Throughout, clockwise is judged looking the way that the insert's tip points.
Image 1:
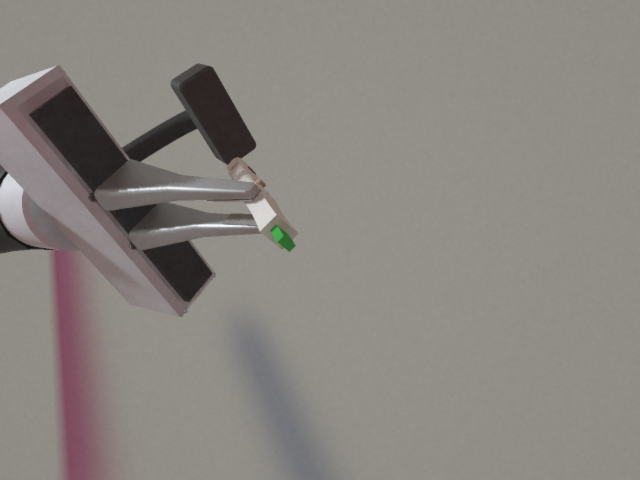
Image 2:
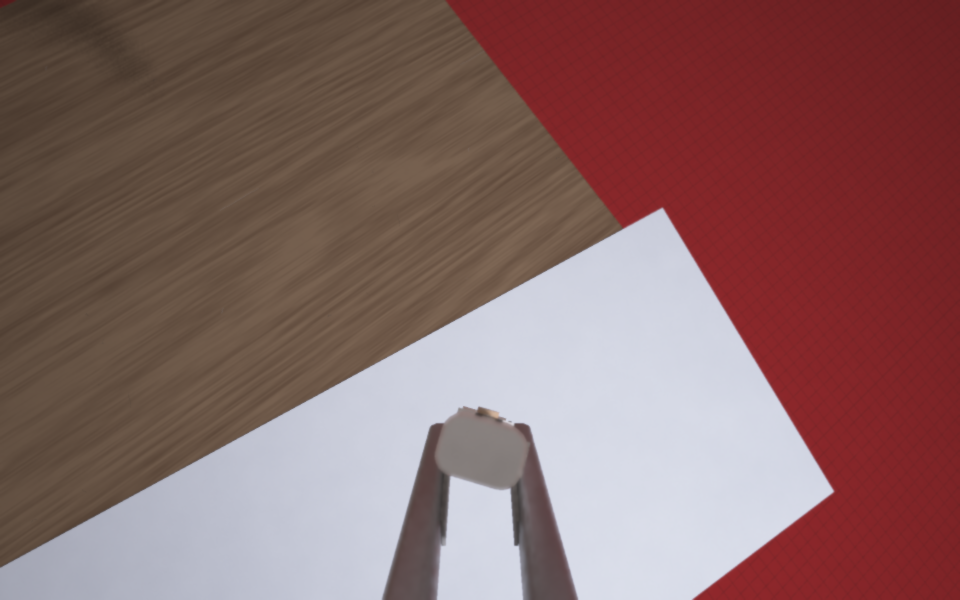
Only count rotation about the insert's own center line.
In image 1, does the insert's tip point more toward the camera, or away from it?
toward
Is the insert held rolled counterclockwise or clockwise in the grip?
clockwise
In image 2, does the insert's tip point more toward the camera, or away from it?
away
